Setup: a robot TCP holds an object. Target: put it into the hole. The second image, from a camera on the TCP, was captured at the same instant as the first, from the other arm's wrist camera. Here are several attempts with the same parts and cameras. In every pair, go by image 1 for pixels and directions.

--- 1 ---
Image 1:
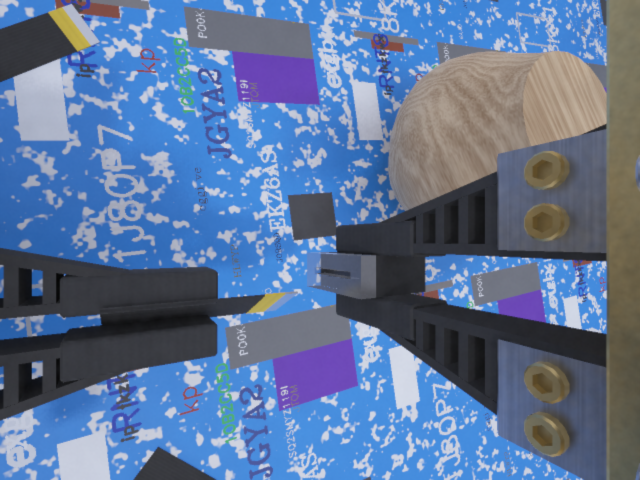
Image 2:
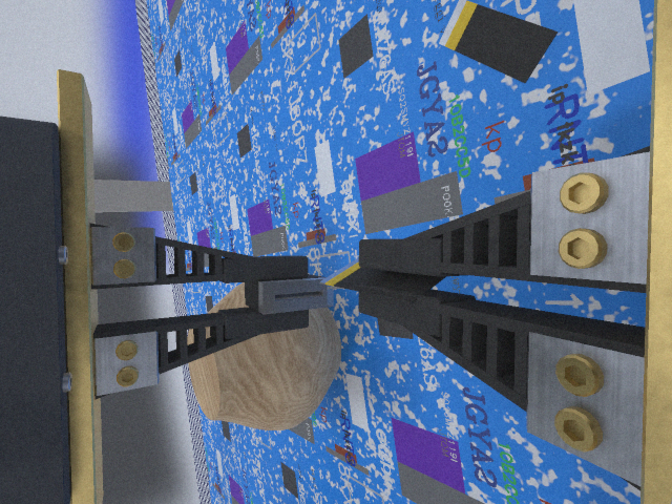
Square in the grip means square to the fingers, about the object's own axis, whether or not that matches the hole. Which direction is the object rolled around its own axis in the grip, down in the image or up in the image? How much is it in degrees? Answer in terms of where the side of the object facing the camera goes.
Up, 27°

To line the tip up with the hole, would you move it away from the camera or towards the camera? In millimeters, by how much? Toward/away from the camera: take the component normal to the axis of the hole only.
Towards, 13.2 mm

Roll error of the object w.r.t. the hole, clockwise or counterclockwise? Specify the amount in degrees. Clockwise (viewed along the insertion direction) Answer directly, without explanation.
Counterclockwise, 26°

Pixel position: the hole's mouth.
(330, 273)

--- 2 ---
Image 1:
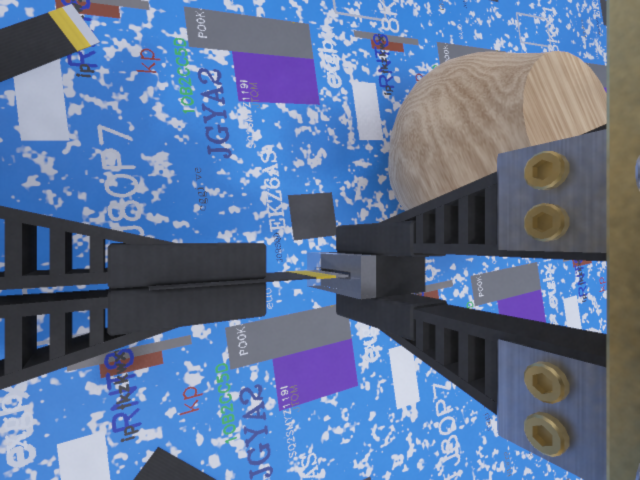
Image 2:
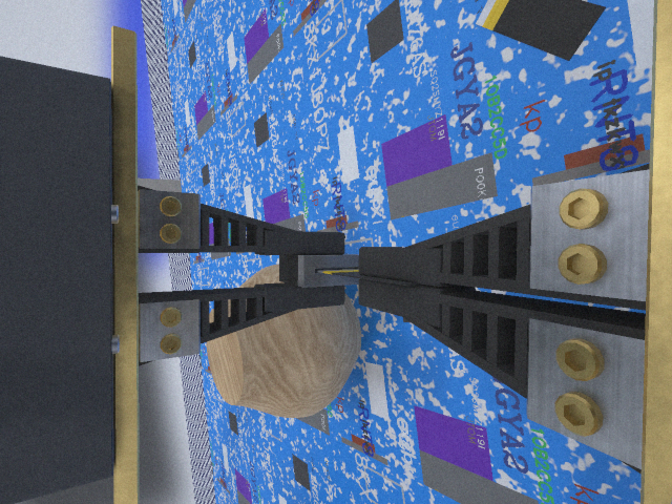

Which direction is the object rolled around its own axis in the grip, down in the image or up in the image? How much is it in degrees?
0°

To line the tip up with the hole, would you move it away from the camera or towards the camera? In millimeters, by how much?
0.0 mm

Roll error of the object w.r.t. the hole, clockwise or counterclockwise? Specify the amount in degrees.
0°

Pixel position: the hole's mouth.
(330, 273)

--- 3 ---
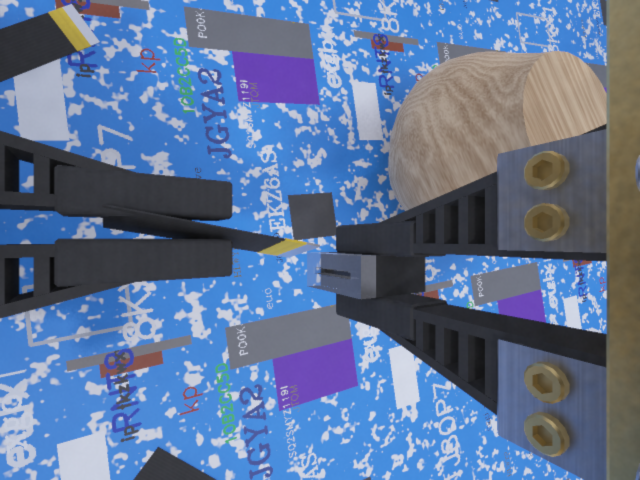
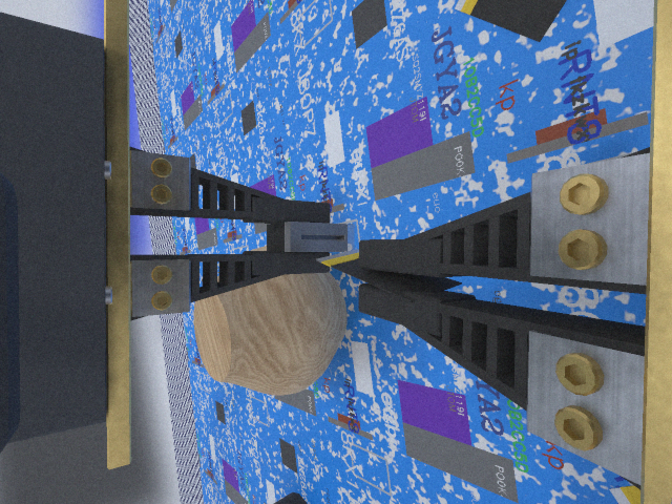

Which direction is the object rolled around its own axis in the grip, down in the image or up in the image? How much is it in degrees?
Up, 12°

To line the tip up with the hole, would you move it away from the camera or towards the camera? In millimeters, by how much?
Towards, 0.2 mm

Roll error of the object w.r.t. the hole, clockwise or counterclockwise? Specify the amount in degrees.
Counterclockwise, 12°

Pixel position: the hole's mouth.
(330, 273)

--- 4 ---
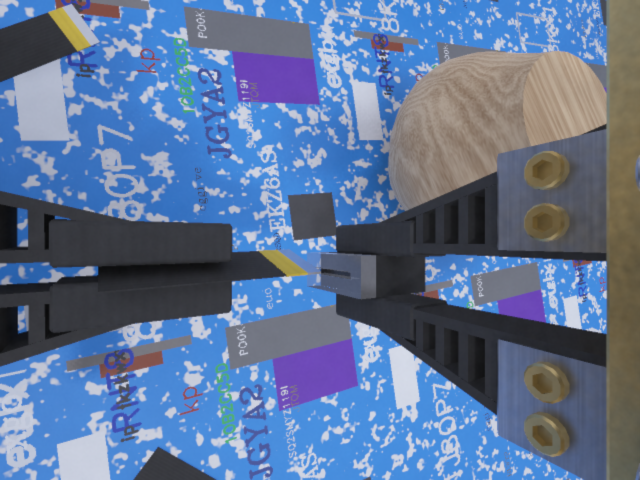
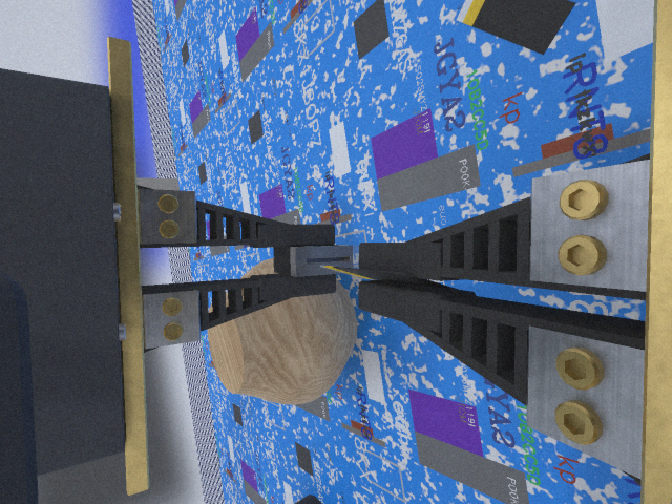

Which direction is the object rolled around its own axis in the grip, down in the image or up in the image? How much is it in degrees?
Down, 16°

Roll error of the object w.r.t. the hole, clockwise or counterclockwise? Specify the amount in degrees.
Clockwise, 17°

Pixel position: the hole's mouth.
(330, 273)

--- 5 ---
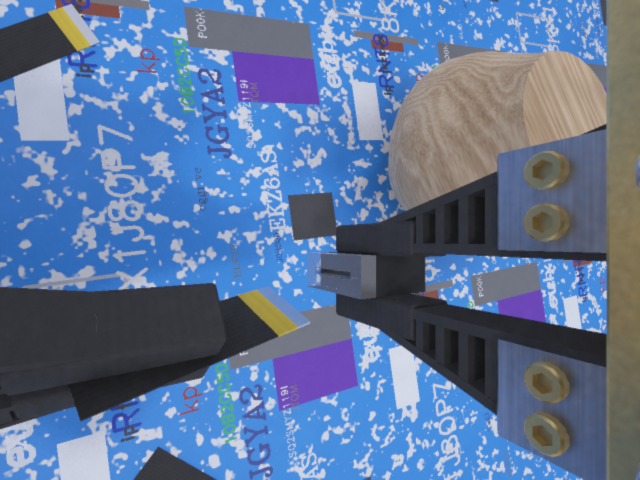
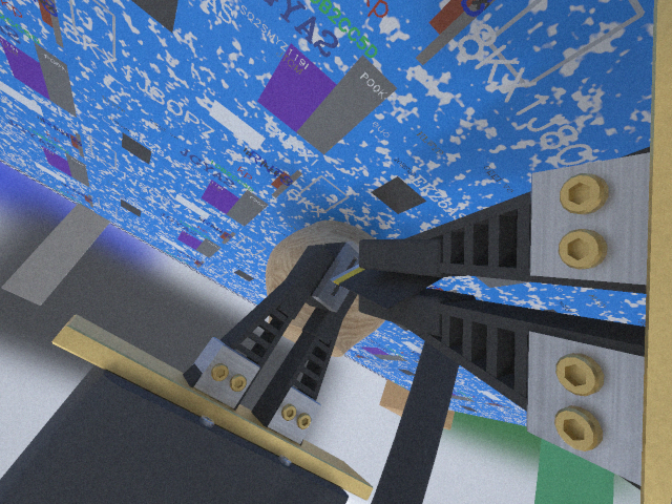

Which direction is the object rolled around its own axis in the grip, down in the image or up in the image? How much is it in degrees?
Up, 27°

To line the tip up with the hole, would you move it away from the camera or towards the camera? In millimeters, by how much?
Away, 0.1 mm

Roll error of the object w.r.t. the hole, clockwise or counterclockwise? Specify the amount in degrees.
Clockwise, 25°

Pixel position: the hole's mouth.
(330, 273)
